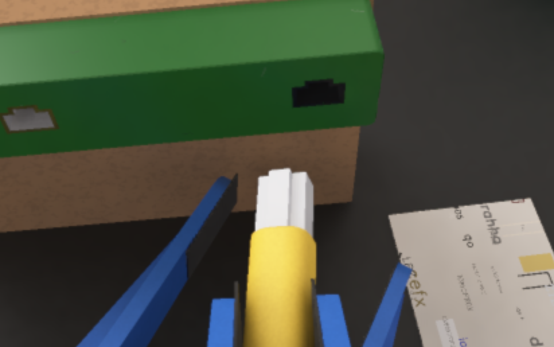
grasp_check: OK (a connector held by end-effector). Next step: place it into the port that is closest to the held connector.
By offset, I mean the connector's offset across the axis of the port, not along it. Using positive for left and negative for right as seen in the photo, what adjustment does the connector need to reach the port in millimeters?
-11 mm
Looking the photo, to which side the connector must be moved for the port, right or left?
Right
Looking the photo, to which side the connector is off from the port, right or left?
Left
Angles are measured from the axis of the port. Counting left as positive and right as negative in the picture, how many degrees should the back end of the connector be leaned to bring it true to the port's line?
-9°
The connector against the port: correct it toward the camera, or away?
away
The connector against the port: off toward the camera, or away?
toward the camera
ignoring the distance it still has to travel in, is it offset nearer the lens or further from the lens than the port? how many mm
nearer the lens, 4 mm
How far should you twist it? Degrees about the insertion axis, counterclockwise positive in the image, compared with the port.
-17
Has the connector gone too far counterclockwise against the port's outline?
Yes
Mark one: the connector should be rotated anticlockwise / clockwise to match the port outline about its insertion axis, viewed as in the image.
clockwise
